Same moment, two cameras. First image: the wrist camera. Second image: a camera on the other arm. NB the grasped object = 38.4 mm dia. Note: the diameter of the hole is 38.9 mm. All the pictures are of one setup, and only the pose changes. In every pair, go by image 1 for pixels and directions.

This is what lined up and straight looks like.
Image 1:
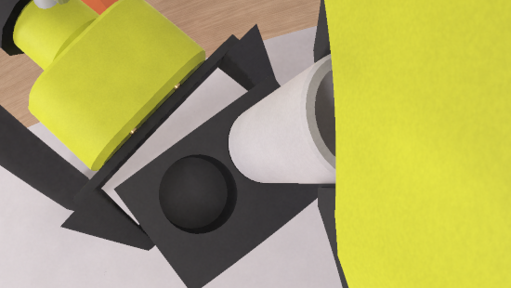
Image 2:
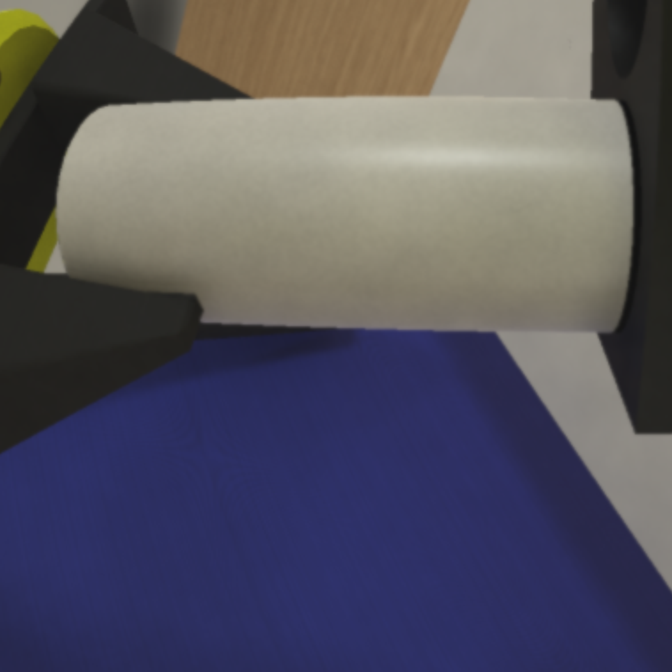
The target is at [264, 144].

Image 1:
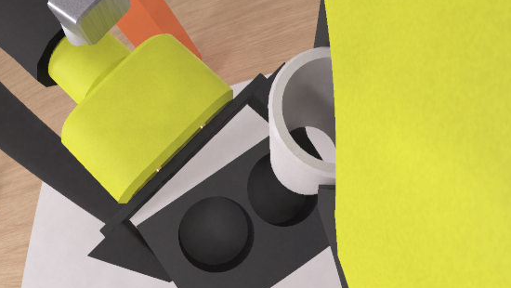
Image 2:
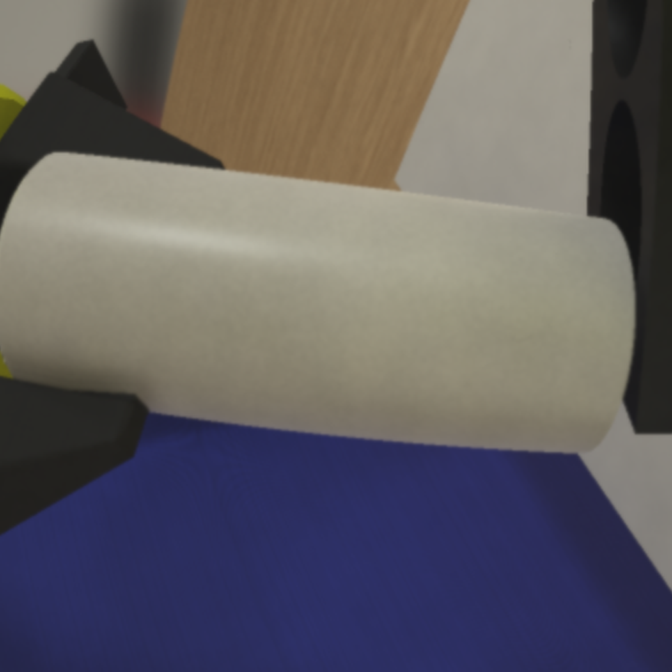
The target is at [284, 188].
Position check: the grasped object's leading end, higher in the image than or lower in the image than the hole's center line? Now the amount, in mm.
13.3 mm higher

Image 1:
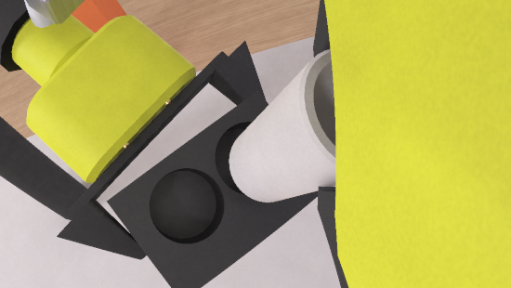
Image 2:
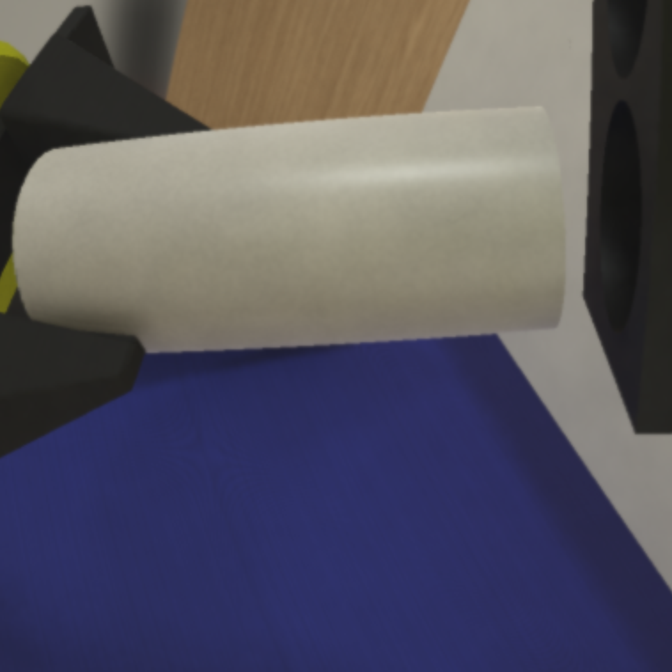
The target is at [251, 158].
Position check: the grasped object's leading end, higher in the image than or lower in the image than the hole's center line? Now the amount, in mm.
4.6 mm lower

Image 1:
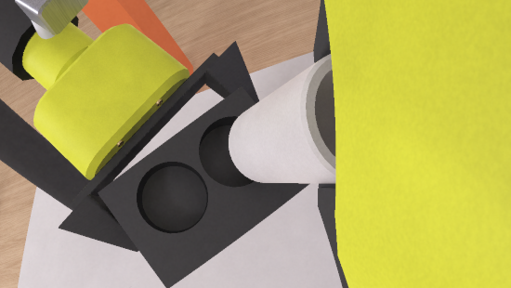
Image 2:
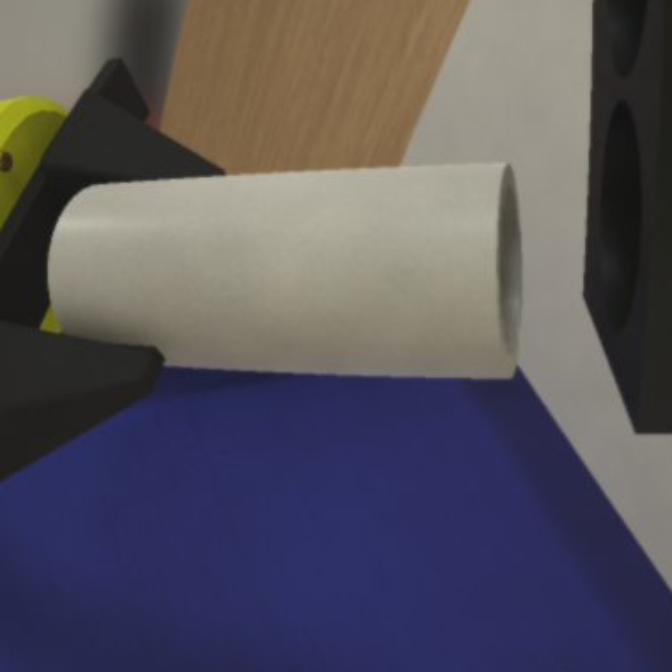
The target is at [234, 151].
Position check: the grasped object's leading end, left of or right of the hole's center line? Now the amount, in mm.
13.9 mm right
